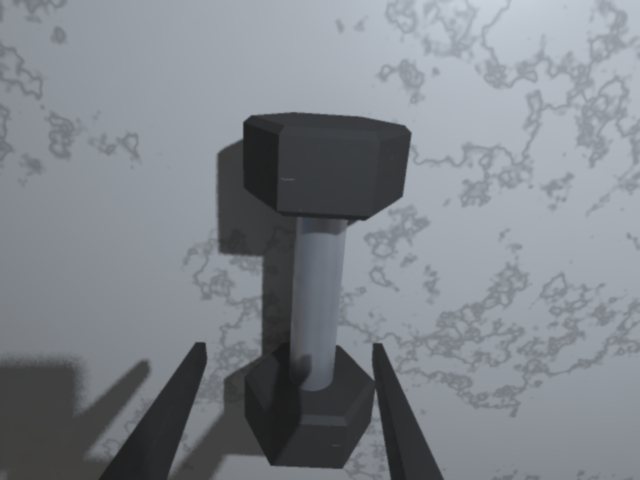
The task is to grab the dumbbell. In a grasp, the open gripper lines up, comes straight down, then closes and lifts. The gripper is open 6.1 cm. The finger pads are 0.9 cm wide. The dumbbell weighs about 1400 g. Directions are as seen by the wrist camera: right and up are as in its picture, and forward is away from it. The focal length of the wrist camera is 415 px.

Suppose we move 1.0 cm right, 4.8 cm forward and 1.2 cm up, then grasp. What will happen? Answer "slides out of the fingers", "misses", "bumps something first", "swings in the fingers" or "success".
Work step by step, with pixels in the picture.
Open fingertips: (254, 299) and (381, 300)
Their height above the table: 3.8 cm
Way in: clear.
The fingers overlap it by 0.5 cm from their tips.
They meet a corner or a slope.
That's too steep for friction to hold.
Answer: slides out of the fingers

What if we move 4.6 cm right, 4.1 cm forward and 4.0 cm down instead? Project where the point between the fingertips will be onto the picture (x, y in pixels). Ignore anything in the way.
(395, 413)

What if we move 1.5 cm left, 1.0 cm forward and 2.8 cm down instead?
(252, 414)
